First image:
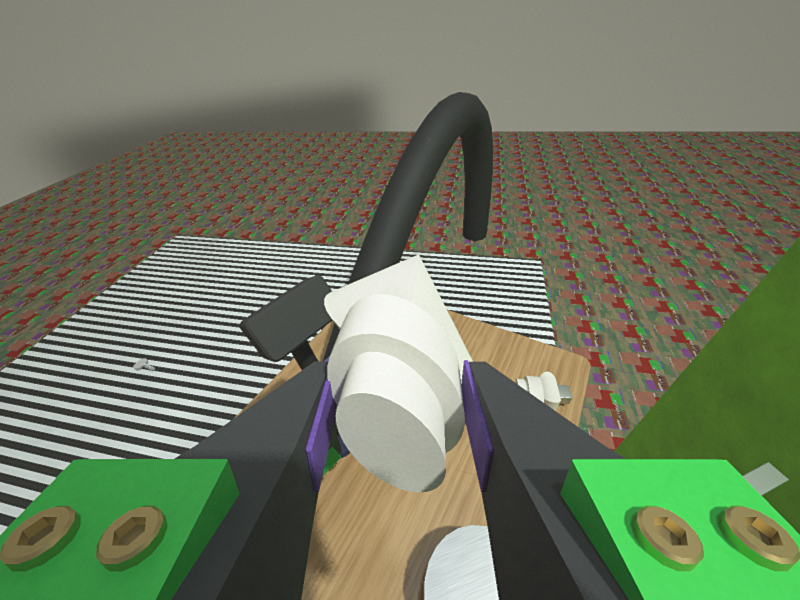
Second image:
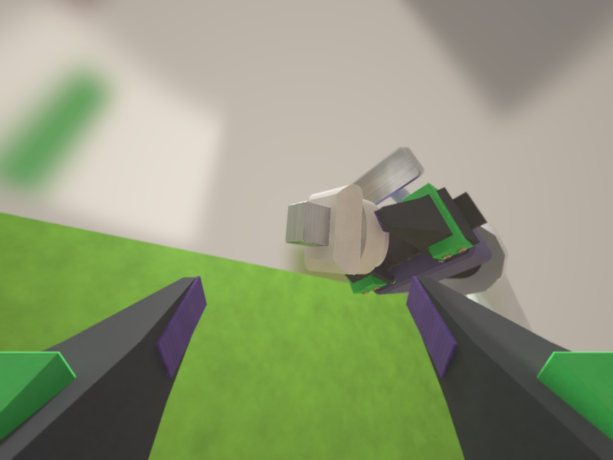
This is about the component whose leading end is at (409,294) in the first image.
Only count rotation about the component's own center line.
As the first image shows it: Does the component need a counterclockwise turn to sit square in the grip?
no

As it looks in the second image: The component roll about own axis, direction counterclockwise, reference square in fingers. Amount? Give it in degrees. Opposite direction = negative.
-27

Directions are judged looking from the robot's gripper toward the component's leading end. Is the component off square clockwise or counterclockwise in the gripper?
counterclockwise

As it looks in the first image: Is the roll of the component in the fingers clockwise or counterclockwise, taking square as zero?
counterclockwise

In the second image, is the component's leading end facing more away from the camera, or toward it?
toward
